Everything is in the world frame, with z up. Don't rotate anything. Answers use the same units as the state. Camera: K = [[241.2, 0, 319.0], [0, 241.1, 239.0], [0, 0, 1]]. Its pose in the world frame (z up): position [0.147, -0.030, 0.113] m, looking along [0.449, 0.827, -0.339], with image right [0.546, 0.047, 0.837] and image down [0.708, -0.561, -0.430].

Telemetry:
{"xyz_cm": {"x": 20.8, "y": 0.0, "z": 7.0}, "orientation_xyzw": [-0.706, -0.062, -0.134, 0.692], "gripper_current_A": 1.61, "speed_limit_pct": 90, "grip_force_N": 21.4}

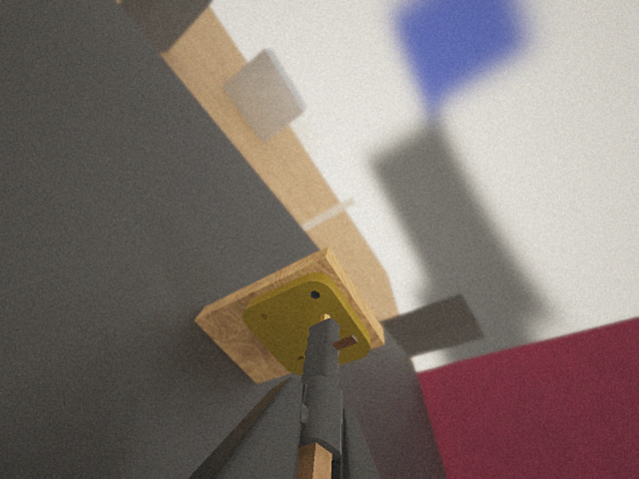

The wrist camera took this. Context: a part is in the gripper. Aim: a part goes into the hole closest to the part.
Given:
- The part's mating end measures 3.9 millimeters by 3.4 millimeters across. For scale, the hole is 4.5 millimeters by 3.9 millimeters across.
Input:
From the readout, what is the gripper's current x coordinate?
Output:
20.8 cm
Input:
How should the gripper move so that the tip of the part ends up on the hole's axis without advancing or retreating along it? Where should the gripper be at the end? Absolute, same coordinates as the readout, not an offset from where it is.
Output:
{"x": 20.2, "y": 0.1, "z": 6.8}
